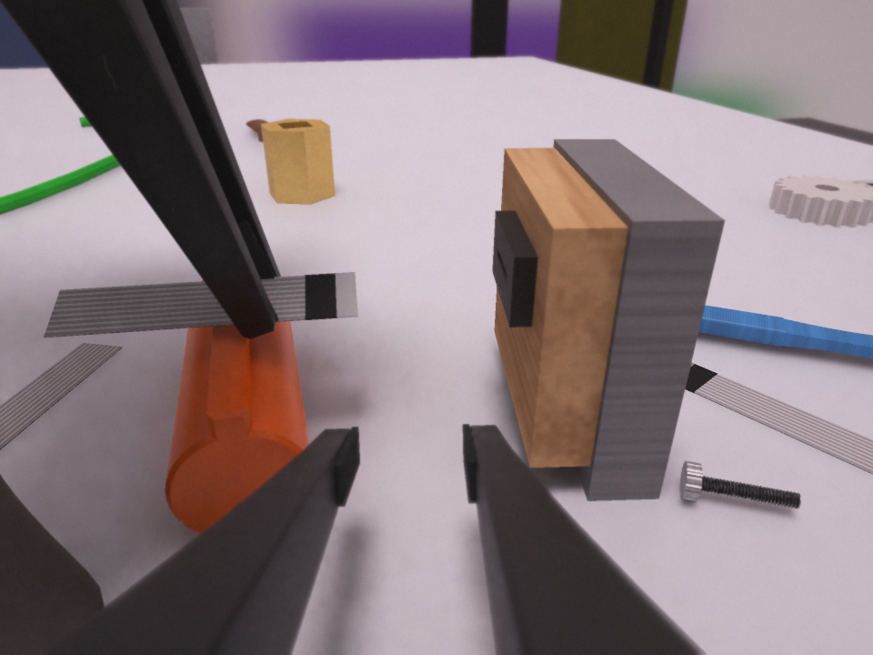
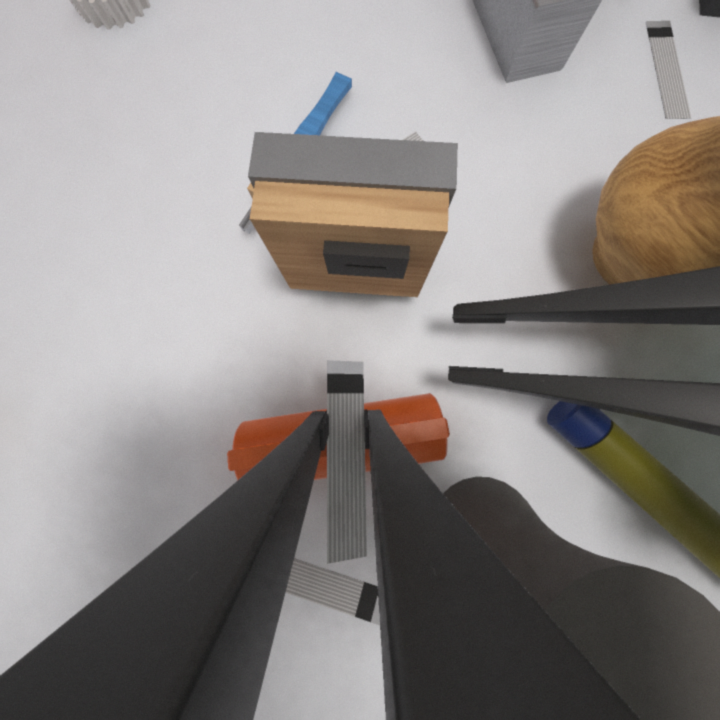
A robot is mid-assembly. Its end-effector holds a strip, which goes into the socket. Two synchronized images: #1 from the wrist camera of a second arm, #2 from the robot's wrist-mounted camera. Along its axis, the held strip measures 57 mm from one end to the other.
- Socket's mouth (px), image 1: (501, 265)
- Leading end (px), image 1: (356, 293)
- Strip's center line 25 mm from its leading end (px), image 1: (226, 302)
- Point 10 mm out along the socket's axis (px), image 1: (448, 266)
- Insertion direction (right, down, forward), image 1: [1.00, -0.02, 0.04]
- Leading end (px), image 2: (345, 361)
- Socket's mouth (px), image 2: (365, 267)
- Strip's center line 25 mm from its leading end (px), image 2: (346, 443)
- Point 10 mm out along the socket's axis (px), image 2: (363, 298)
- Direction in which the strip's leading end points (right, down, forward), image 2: [-0.02, -0.99, 0.17]
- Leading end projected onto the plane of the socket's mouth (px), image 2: (352, 276)
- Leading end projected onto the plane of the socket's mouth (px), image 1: (497, 291)

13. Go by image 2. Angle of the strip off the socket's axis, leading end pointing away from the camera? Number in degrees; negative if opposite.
0

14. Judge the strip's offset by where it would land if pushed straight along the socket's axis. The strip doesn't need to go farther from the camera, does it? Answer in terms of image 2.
No, it doesn't.

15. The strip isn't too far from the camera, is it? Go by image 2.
Yes, it is.

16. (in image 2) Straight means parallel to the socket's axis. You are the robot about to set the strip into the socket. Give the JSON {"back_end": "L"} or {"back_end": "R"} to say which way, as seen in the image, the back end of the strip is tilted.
{"back_end": "R"}

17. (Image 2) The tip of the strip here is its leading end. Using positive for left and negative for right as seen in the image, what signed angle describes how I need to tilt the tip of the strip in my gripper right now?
-5°

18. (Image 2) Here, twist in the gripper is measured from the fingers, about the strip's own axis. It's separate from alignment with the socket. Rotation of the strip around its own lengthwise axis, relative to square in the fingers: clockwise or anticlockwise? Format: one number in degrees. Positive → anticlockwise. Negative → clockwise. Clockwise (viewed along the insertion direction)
-21

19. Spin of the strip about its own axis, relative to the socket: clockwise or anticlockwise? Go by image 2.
Clockwise

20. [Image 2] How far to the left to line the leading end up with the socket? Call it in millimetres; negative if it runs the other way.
-4

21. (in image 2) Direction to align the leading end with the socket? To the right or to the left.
Right

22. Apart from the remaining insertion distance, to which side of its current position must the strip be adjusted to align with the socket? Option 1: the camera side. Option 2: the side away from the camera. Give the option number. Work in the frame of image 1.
1

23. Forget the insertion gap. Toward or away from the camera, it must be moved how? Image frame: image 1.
Toward the camera
